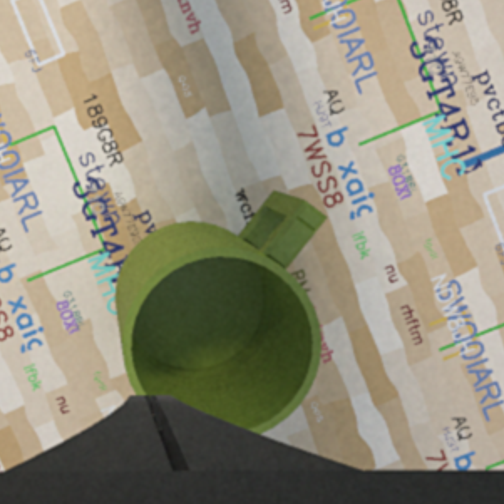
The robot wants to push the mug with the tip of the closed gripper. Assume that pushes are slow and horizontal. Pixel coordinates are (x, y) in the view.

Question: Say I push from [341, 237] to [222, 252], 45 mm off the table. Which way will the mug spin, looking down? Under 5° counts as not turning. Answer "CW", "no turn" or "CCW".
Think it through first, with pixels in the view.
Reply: In the view, it goes mostly left.
The center of mass is at [210, 304]. Projected to the push's height, it's at [213, 309].
The push's line passes above the center of mass.
Pushing left, above the center of mass, turns it counterclockwise.
Answer: CCW
